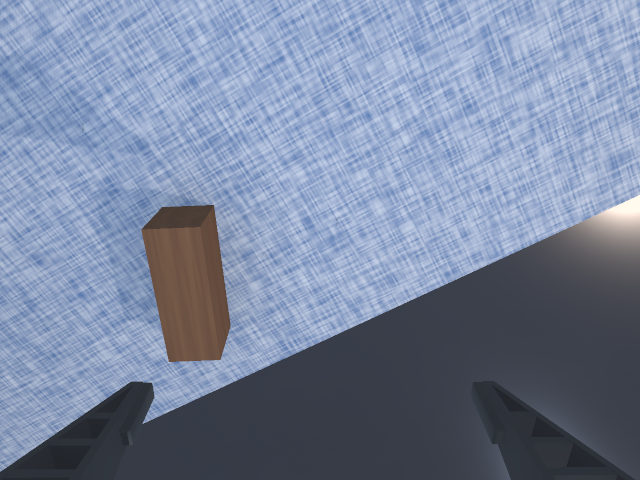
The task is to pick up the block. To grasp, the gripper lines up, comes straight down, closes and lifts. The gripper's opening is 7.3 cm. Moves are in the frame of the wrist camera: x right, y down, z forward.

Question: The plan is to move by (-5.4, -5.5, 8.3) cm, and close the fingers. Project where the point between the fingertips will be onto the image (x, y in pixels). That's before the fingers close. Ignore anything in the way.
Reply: (185, 189)

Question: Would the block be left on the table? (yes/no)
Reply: yes

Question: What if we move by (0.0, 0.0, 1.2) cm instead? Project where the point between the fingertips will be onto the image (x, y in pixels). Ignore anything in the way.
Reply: (314, 373)

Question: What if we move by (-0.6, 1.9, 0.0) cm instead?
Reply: (286, 470)
